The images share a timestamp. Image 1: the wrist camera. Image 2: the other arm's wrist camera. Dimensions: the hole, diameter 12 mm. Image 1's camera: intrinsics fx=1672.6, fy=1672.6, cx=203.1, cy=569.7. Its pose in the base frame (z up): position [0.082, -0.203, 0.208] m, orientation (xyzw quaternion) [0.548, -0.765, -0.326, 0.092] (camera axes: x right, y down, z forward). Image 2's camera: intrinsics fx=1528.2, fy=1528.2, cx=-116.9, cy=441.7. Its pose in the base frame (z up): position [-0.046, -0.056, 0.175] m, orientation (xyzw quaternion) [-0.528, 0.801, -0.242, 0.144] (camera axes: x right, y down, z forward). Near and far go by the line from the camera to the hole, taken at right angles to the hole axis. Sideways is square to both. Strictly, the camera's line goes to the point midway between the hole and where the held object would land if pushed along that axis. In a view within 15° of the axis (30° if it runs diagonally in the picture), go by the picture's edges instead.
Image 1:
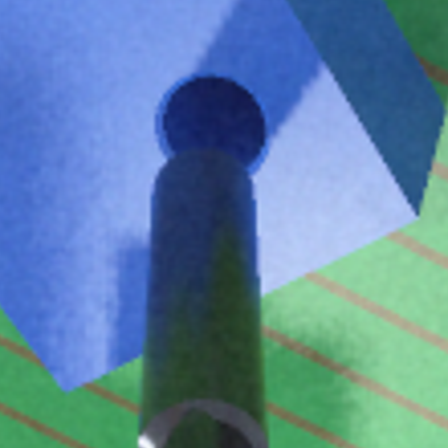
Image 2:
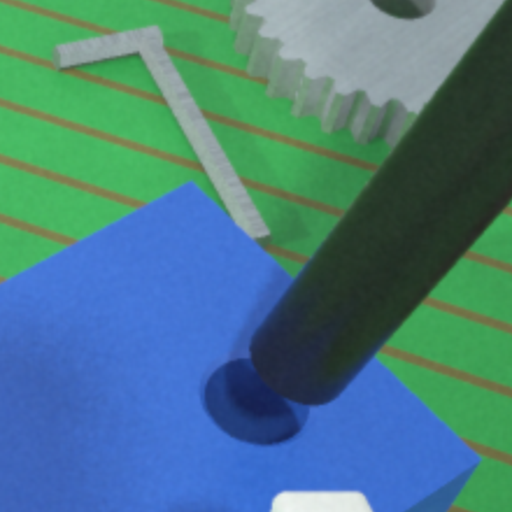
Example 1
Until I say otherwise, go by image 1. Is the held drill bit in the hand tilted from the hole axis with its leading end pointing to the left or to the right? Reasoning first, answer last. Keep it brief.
Leading end at (203, 191)
30 mm back along its center line: (203, 329)
If it were straight, that would be at (135, 324)
The difference has a component of 62.2 px to the right
At about 10.49 px/mm, that's 62.2 / 10.49 = 5.9 mm
Its tail end leans asin(5.9 / 30) = 11° that way, so its leading end points to the left
=> left
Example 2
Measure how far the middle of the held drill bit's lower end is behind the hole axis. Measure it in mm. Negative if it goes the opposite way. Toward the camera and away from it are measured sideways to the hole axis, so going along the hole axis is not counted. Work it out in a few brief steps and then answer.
Image 1: leading end at (203, 191), hole at (212, 130)
Image 2: leading end at (293, 367), hole at (258, 396)
Let g be the gap along the axis, d the offset away from image 1's camera, and s the offset to the right in image 1
s ≈ 2.2 mm
In image 1 it looks 6.2 mm out along the axis: 0.44 g + 0.9 d - 0.01 s = 6.2
In image 2 it looks 4.2 mm out along the axis: 0.61 g - 0.8 d = 4.2
Solving: g = 9.7 mm, d = 2.2 mm
=> 2.2
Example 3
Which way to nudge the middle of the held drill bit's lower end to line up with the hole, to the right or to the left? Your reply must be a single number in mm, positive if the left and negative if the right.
2.2
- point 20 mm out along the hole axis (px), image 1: (172, 206)
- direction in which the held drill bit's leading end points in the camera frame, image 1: [0.00, -0.62, 0.79]
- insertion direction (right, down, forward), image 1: [0.22, -0.60, 0.77]
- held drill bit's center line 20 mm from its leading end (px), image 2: (388, 251)
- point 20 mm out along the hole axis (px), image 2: (303, 286)
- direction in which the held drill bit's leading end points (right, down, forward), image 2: [-0.24, 0.52, 0.82]
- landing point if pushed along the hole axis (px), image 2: (271, 417)
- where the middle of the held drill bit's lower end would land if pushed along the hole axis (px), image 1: (222, 155)
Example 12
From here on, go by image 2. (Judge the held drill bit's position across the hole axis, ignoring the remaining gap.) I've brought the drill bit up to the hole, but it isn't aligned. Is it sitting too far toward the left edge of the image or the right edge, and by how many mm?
The right edge, 2.3 mm
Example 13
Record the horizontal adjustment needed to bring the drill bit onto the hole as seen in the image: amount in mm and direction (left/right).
2.3 mm left
